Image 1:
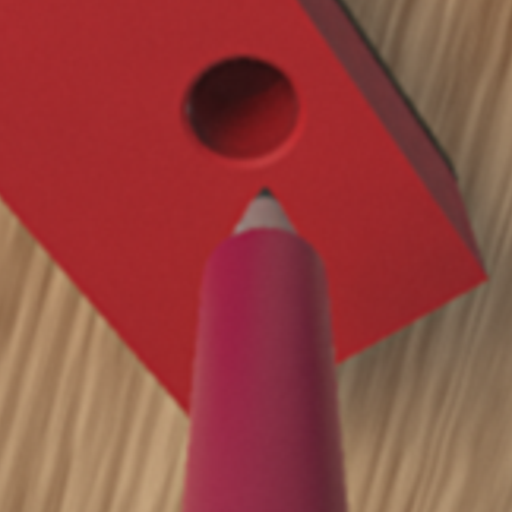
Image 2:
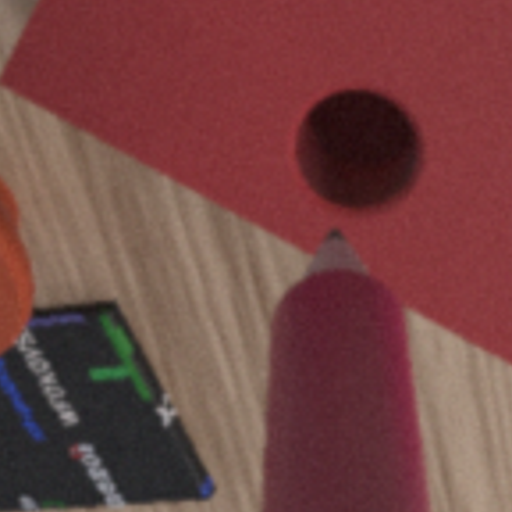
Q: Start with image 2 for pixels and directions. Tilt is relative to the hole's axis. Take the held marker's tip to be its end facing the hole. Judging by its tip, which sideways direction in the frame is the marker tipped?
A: Left
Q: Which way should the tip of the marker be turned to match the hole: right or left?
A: Right
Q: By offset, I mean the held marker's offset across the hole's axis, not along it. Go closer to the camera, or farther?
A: Closer.
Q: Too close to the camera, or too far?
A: Too far.
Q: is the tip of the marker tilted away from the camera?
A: no
